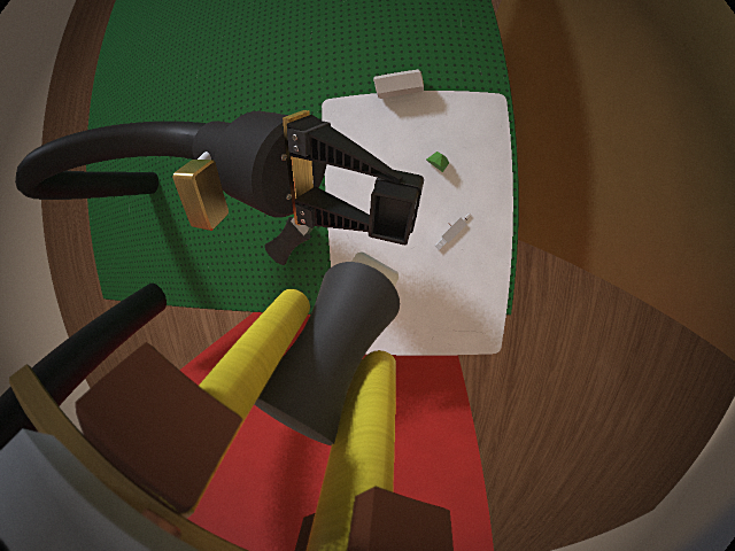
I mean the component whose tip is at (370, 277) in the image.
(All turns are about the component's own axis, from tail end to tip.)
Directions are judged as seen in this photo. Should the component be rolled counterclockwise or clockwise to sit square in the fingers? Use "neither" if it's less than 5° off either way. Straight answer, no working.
clockwise

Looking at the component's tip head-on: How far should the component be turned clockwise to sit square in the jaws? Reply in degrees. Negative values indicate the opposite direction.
-10
